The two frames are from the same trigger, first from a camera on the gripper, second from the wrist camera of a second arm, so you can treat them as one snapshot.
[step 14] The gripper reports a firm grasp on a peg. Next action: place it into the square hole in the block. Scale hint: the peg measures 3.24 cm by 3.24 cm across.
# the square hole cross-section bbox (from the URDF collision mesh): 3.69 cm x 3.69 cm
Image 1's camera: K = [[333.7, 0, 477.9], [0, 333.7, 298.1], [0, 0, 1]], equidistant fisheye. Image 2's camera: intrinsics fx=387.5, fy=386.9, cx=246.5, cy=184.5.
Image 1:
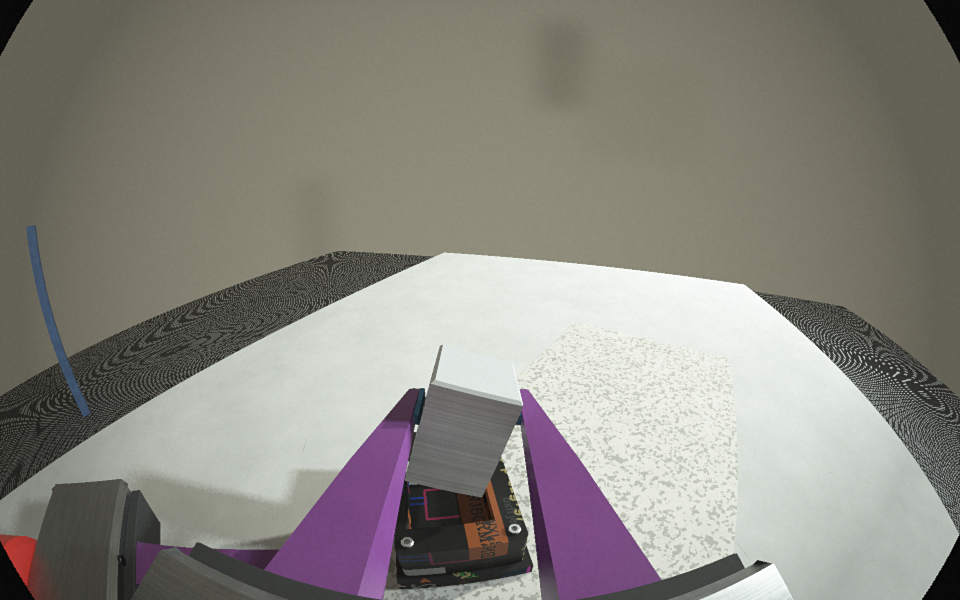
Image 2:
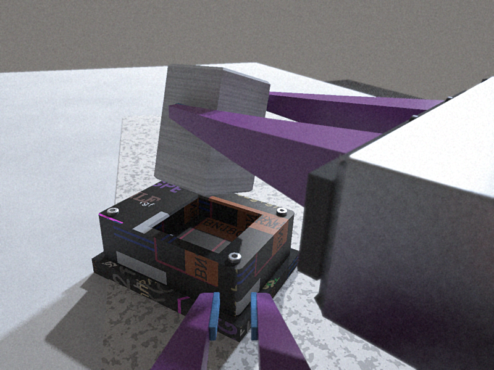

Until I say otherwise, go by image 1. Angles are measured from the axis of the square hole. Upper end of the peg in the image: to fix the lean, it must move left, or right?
left
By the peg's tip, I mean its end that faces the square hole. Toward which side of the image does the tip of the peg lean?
Left
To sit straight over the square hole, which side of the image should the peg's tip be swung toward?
Right
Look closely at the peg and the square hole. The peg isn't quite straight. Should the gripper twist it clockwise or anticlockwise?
anticlockwise
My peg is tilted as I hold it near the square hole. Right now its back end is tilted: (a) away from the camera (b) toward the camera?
a
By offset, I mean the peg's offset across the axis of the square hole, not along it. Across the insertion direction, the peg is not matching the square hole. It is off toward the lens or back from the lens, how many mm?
Back from the lens, 2.9 mm.
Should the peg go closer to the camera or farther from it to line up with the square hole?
Closer
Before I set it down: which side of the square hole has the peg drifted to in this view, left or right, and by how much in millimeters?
Right, 1.1 millimeters
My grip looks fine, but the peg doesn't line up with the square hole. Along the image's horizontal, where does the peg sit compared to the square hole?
To the right of it.
